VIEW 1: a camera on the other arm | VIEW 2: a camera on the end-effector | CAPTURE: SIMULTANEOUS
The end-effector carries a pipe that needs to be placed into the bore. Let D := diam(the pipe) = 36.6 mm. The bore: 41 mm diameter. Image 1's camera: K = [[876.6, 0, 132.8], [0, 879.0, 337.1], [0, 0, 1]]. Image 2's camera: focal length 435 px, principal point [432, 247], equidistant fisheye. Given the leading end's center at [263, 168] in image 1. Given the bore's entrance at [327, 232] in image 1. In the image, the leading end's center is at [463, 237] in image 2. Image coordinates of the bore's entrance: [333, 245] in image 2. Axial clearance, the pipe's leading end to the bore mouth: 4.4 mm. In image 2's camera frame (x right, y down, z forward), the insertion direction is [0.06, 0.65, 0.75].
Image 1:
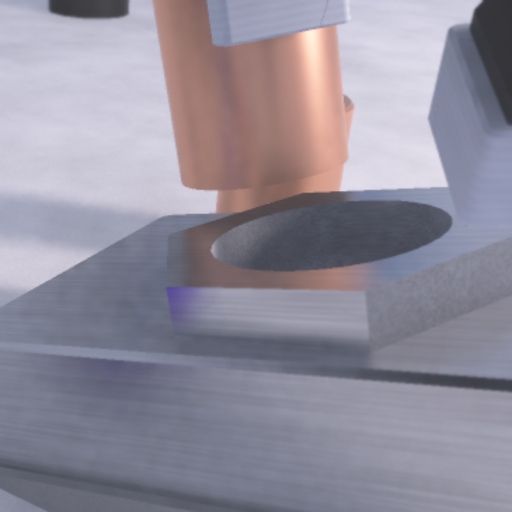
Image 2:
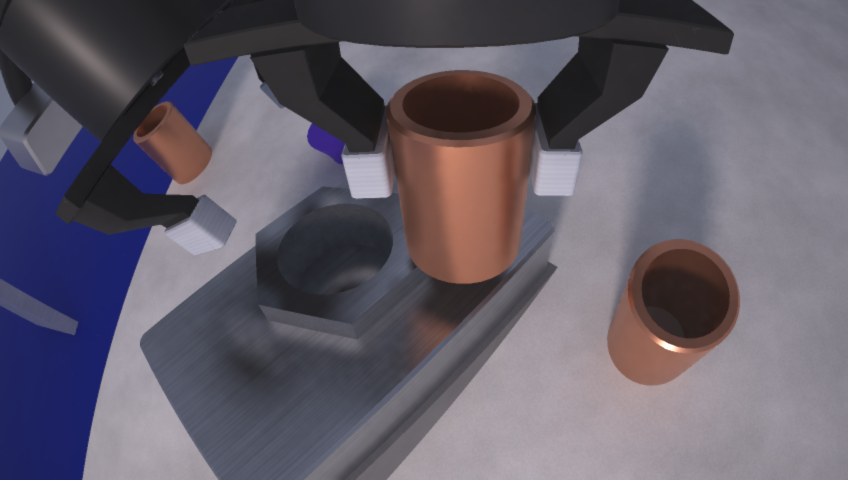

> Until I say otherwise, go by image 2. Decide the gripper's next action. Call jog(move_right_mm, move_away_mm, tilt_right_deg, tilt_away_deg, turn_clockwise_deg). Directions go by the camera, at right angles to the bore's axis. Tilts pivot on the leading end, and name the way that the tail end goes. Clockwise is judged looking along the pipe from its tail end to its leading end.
jog(-42.4, 11.1, 0, 0, 0)
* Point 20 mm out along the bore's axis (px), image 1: [315, 116]
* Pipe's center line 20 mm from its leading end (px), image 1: [251, 74]
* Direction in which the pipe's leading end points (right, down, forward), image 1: [0.18, 0.92, 0.35]
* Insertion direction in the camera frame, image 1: [0.18, 0.92, 0.35]
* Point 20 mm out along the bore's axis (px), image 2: [319, 202]
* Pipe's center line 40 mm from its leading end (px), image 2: [461, 132]
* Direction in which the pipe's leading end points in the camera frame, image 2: [0.06, 0.65, 0.75]
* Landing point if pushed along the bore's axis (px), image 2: [463, 246]
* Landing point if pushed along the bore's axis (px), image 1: [266, 187]
